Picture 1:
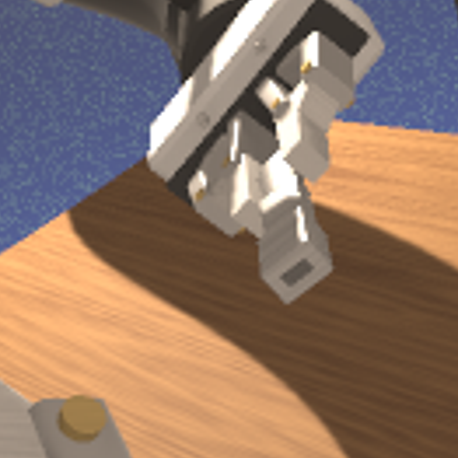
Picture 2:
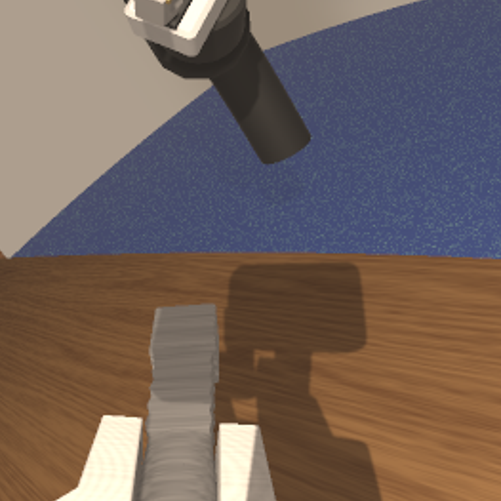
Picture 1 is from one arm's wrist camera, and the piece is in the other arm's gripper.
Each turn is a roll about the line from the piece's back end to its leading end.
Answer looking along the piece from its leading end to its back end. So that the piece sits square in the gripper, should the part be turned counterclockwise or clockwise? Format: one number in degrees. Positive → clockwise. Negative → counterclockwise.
-10

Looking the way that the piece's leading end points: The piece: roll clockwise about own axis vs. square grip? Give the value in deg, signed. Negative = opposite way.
-10

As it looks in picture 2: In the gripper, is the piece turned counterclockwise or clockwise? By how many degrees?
10° counterclockwise

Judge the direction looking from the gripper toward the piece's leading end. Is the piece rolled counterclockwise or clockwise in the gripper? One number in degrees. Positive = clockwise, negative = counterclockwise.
-10
